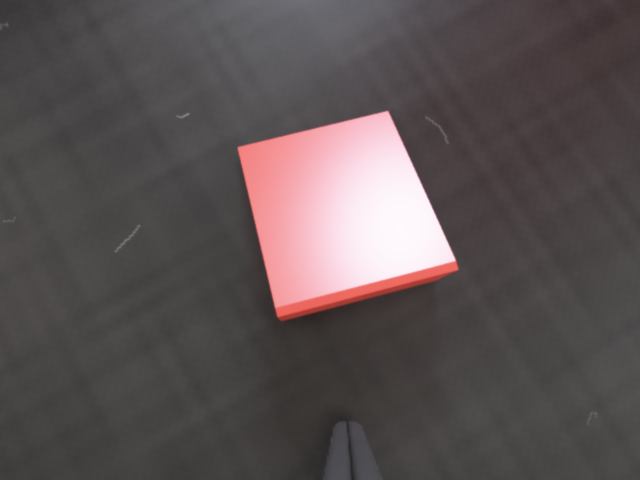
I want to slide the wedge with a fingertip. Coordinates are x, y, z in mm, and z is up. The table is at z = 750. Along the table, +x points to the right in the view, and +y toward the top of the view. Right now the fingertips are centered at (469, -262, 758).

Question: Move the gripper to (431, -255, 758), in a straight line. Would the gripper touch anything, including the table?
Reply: No

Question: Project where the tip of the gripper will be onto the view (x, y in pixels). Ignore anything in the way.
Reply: (183, 395)

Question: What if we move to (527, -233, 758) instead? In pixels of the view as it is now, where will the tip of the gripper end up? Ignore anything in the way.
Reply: (586, 303)

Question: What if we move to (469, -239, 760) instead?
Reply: (346, 326)
